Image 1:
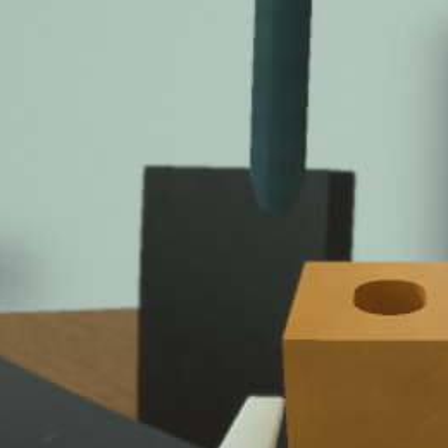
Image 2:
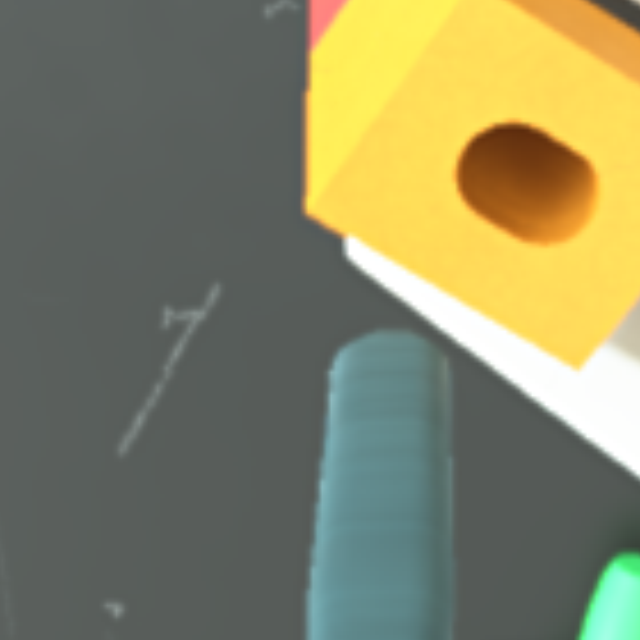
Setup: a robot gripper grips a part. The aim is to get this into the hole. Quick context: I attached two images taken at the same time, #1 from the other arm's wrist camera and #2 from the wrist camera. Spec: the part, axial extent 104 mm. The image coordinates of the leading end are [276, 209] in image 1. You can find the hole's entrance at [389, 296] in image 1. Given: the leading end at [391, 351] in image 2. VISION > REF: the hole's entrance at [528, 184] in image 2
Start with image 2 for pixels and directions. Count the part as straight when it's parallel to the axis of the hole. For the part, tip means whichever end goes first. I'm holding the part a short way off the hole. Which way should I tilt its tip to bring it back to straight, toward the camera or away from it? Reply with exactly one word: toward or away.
toward

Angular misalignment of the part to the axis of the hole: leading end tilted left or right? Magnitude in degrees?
Right, 1.8°

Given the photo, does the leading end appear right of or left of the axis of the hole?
Left

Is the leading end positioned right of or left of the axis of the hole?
Left

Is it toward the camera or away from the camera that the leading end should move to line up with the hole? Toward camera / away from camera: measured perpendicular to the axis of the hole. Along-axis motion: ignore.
Toward

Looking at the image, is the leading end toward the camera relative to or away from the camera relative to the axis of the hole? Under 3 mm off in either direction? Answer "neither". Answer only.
Away

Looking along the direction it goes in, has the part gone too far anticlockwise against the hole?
Yes

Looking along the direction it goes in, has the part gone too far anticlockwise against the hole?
Yes
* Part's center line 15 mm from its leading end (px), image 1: [280, 81]
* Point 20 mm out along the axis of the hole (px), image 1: [389, 125]
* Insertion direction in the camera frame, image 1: [0.00, 0.99, 0.17]
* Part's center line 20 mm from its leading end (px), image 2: [386, 468]
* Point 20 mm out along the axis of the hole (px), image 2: [553, 298]
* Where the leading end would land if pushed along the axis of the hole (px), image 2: [388, 295]
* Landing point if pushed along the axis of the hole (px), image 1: [279, 284]

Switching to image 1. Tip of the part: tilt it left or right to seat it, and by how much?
Right by 2.7°
